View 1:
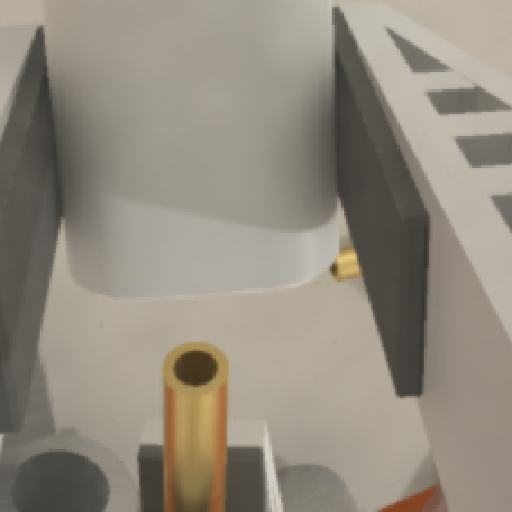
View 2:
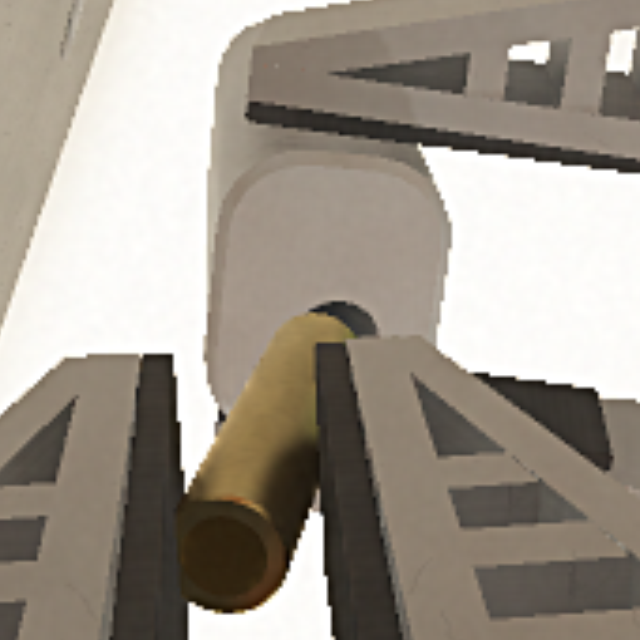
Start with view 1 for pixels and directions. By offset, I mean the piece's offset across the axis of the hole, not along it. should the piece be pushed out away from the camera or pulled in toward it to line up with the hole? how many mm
pulled in toward the camera, 3.1 mm

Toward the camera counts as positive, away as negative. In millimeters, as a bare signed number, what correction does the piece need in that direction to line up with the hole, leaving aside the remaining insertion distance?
3.1

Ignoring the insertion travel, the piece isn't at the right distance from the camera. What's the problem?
It's too far from the camera.

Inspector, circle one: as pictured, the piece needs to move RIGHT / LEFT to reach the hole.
Right

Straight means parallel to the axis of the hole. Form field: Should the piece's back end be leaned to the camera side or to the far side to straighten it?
The back end should be leaned 12° to the camera side.

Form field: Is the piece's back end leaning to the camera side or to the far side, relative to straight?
The back end leans 12° to the far side.

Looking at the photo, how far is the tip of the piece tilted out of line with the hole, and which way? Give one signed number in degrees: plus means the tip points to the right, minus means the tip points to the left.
4°

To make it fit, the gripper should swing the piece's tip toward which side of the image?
Left
